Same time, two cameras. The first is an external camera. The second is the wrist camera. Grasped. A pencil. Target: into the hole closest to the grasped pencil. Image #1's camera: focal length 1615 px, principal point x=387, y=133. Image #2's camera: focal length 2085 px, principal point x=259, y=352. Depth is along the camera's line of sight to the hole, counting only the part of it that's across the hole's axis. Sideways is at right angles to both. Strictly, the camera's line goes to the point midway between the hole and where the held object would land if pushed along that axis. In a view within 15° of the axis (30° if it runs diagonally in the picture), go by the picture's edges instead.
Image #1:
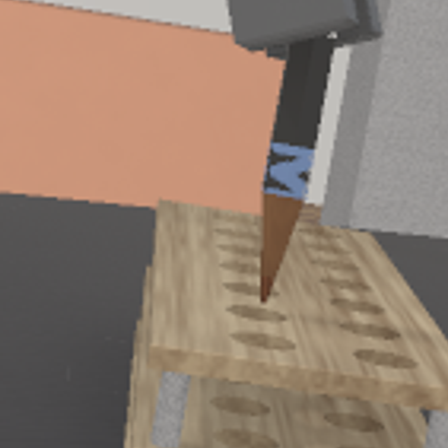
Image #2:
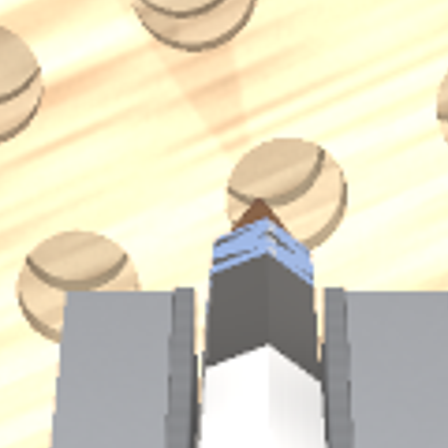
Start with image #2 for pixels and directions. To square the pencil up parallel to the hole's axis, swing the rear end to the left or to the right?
Right
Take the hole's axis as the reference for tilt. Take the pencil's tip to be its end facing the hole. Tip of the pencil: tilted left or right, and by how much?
Right by 6°
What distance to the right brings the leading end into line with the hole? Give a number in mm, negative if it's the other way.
3
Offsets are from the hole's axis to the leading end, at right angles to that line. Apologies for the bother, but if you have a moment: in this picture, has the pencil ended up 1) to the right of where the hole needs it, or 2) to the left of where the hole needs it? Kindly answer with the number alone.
2
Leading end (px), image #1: x=263, y=303
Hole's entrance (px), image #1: x=257, y=313
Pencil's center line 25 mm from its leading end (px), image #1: x=286, y=177
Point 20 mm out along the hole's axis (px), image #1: x=275, y=212
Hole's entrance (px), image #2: x=286, y=197
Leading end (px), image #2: x=259, y=202
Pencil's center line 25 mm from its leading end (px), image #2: x=259, y=284
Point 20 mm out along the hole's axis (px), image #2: x=310, y=254
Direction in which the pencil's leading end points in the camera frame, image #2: [0.00, -0.35, 0.94]
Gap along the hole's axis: 2 mm
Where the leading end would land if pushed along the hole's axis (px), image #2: x=257, y=198
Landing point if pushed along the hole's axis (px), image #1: x=262, y=311
